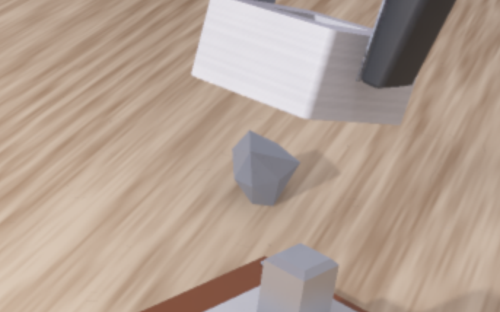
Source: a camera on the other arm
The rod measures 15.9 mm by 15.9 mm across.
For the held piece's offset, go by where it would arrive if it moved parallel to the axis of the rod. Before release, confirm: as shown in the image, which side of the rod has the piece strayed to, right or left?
Left
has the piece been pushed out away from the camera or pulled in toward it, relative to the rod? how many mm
pulled in toward the camera, 8.6 mm
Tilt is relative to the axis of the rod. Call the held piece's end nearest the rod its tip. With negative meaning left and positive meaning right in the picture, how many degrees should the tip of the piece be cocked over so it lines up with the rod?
8.3°
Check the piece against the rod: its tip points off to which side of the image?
Left
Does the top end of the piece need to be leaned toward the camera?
Yes
